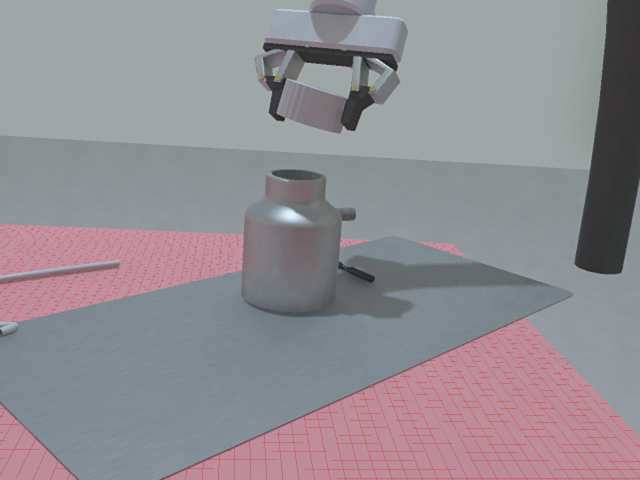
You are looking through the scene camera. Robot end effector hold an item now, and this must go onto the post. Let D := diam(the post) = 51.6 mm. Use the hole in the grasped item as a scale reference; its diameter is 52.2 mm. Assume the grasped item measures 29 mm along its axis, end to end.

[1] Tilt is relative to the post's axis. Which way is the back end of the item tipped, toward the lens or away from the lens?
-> Away from the lens
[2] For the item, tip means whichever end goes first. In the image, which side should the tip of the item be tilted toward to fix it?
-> Right
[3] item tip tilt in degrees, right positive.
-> -13.0
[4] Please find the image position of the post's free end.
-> (296, 174)
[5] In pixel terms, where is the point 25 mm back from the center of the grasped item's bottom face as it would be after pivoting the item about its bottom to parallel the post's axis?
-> (311, 92)
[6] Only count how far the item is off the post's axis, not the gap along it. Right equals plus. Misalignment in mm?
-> 7.3 mm
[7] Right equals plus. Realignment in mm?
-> -7.3 mm
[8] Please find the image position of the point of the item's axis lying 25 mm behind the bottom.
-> (317, 93)
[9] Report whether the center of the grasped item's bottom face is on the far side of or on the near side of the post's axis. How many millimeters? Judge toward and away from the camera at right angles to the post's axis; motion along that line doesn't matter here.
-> Can't tell exactly from this view: somewhere between 4.0 mm to the near side and 15.0 mm to the far side. I'd look again from closer, or from another side.
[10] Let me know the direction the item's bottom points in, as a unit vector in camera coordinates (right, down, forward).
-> [-0.30, 0.93, 0.23]
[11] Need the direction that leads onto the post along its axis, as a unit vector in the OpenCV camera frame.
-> [-0.08, 0.96, 0.28]
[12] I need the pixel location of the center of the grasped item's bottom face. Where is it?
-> (308, 123)
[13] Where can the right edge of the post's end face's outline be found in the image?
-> (325, 176)
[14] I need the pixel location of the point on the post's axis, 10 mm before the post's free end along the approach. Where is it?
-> (297, 163)
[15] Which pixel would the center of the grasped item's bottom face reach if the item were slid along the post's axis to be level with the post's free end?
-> (305, 174)
